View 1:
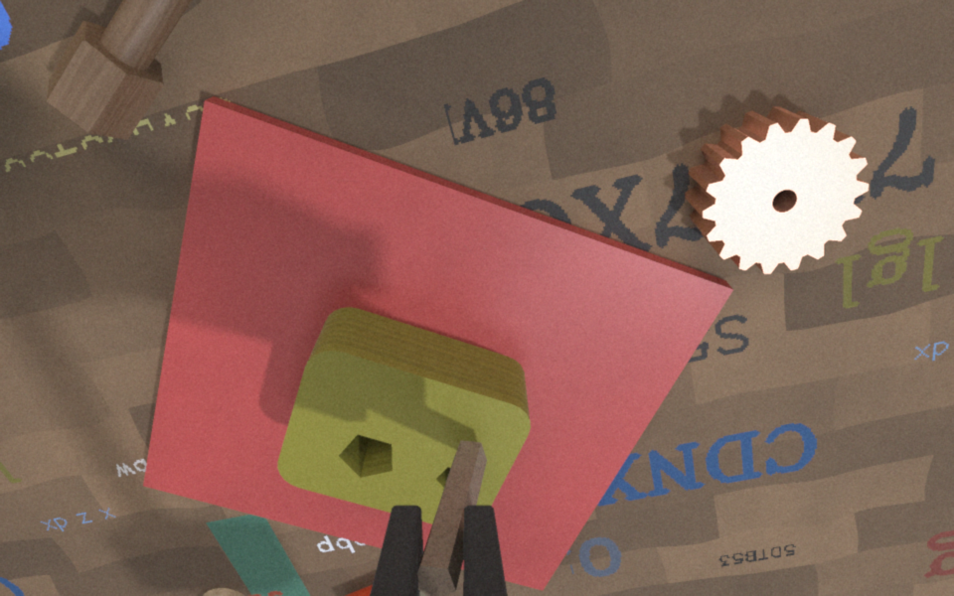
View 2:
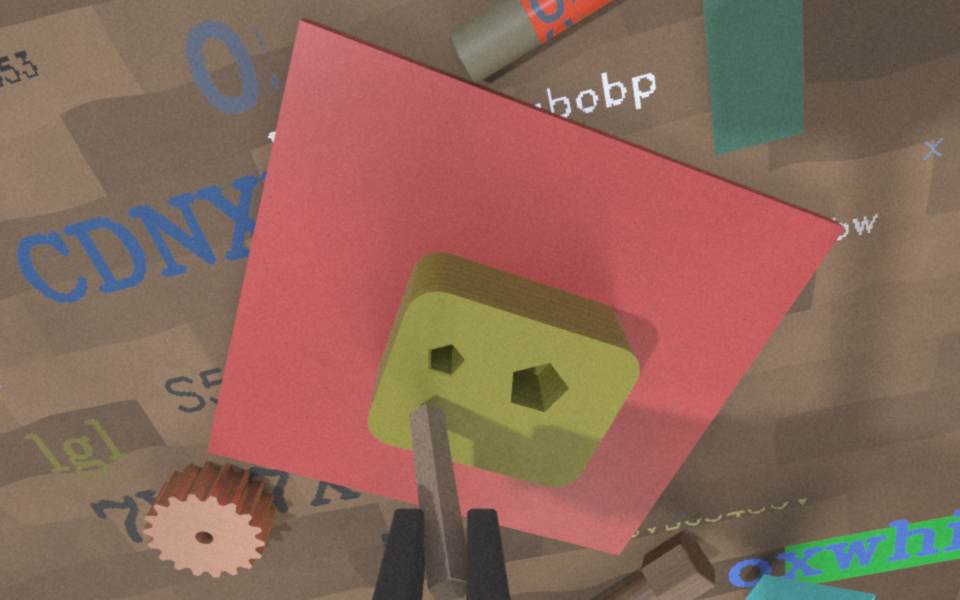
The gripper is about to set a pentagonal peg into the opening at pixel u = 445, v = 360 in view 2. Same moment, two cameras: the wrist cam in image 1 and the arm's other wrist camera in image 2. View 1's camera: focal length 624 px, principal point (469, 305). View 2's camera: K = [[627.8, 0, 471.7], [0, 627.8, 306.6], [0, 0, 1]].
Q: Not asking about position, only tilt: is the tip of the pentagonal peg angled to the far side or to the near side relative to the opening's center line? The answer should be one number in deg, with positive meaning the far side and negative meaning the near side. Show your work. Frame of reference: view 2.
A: If it were straight, the pentagonal peg would be seen about 39° from end-on
It's seen about 47° from end-on
Its tail end leans 47 - 39 = 8° to the far side, so its tip points to the near side
Answer: -8
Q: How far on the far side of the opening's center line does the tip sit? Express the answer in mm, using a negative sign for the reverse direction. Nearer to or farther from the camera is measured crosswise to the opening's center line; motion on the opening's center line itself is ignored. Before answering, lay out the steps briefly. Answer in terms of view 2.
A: View 2: tip at (426, 416), opening at (445, 360)
View 1: tip at (470, 453), opening at (452, 480)
Let g be the gap along the axis, d the offset away from view 2's camera, and s the offset to the right in view 2
s ≈ -4.6 mm
In view 2 it looks 16.4 mm out along the axis: 0.55 g + 0.83 d + 0.02 s = 16.4
In view 1 it looks -8.3 mm out along the axis: 0.69 g - 0.72 d - 0.02 s = -8.3
Solving: g = 5.1 mm, d = 16.5 mm
Answer: 16.5
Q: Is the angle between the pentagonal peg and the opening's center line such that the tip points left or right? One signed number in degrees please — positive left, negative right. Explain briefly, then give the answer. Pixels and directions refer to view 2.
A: Tip at (426, 416)
50 mm back along its center line: (448, 575)
If it were straight, that would be at (415, 557)
The difference has a component of 34.2 px right
At about 4.4 px/mm, that's 34.2 / 4.4 = 7.8 mm
Its tail end leans asin(7.8 / 50) = 9° that way, so its tip points left
Answer: 9
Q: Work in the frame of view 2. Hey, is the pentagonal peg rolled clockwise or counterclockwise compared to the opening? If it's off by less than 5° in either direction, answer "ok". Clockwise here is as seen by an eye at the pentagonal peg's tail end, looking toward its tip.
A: counterclockwise
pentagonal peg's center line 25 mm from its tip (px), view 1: (456, 504)
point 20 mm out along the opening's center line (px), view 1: (450, 528)
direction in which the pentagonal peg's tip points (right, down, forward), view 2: [-0.16, -0.60, 0.78]
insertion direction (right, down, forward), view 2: [-0.01, -0.48, 0.88]
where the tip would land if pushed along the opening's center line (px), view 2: (427, 405)
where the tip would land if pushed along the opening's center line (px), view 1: (470, 442)
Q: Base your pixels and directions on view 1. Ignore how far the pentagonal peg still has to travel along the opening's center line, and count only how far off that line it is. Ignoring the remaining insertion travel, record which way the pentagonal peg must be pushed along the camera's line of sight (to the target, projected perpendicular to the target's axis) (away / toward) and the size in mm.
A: Away, 16.2 mm
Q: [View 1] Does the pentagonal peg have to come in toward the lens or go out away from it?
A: out
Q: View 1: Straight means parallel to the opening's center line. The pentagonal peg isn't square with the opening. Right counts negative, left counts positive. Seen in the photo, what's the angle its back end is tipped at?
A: 9°
